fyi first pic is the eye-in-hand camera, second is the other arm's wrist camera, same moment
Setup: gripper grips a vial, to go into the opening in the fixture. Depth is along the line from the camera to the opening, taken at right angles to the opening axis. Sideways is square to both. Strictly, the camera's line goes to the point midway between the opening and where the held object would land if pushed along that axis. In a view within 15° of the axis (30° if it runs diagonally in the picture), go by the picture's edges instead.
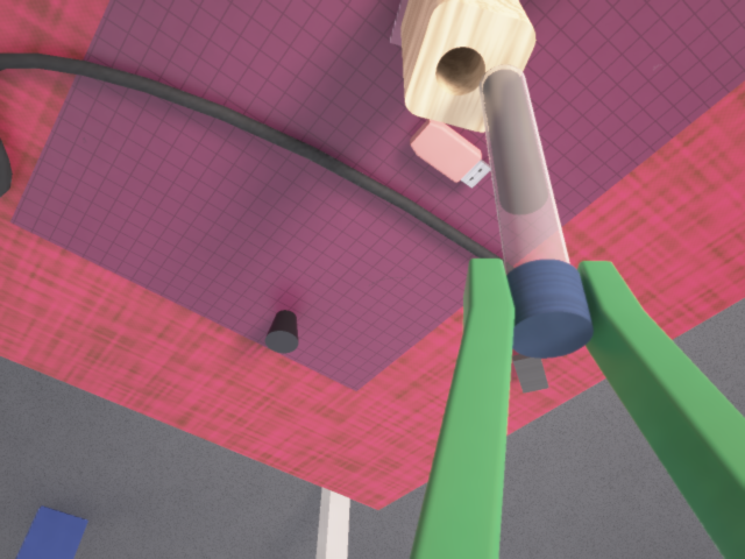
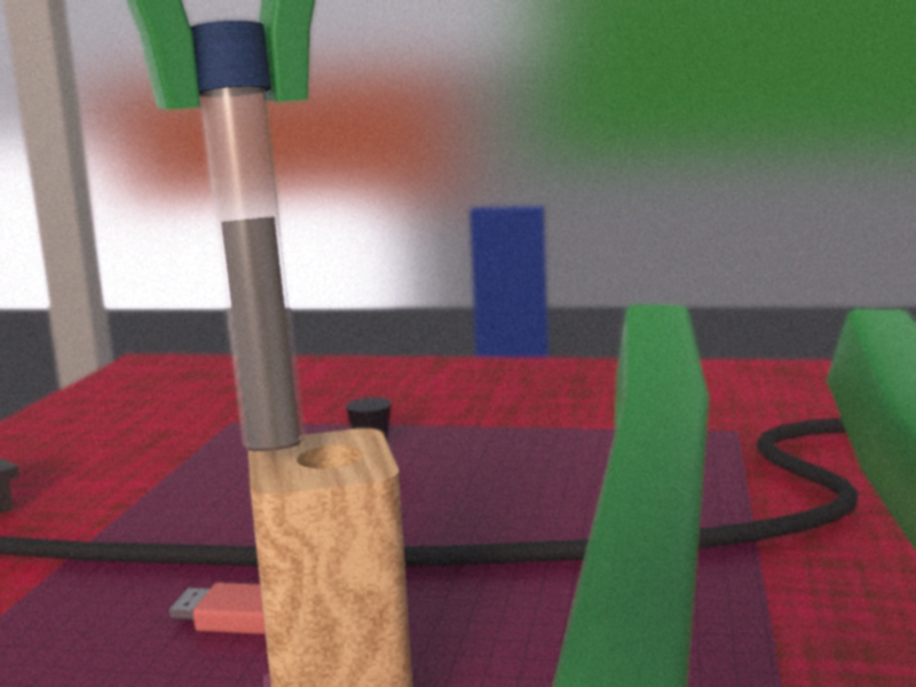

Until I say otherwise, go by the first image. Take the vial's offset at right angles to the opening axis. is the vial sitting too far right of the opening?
yes
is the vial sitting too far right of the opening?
yes
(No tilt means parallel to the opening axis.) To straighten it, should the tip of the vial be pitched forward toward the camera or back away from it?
The tip should be pitched back away from the camera.
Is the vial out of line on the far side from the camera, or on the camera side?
On the far side from the camera, 6.5 mm.
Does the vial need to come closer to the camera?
Yes.
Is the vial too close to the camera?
No.
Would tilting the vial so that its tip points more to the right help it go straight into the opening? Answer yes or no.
no
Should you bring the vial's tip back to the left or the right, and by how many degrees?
The left, 4.2°
